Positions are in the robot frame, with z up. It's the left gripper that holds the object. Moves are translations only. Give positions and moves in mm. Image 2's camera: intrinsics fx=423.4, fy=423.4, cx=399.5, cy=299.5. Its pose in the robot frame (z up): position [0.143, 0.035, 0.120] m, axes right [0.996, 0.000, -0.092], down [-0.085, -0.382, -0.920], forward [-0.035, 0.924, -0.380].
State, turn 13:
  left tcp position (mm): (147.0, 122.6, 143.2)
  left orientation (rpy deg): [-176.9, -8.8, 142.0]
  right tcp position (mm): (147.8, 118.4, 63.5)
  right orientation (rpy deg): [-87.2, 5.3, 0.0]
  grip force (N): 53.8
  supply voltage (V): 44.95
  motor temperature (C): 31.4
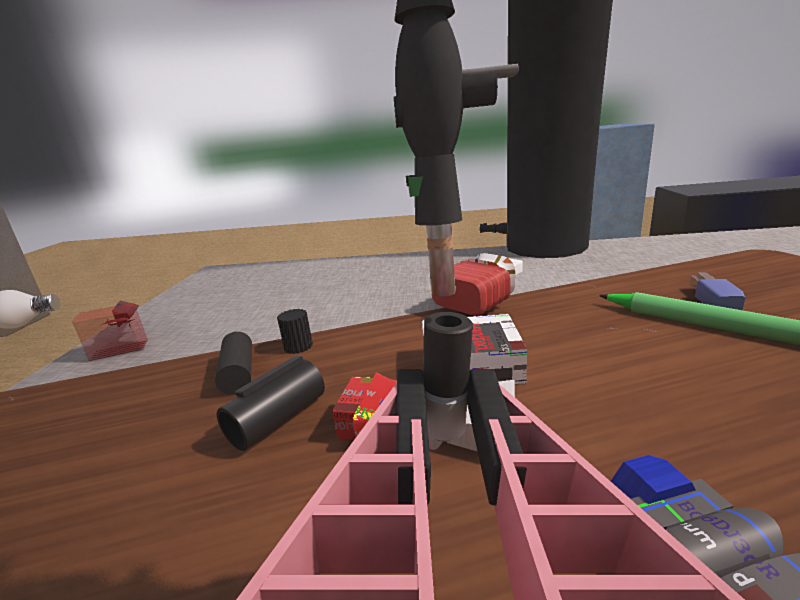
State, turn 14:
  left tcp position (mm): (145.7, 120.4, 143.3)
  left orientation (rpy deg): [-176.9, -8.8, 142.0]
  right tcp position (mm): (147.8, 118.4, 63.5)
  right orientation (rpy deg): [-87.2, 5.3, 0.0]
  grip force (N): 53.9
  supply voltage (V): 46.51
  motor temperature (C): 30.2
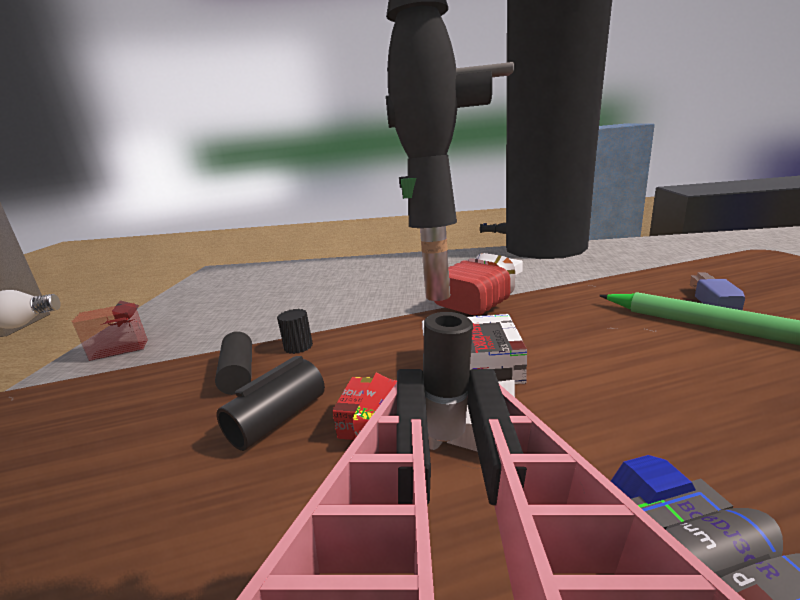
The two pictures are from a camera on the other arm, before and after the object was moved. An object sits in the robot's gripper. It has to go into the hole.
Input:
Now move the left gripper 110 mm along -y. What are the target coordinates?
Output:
(145.7, 10.4, 143.3)
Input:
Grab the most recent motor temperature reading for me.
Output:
30.2 C
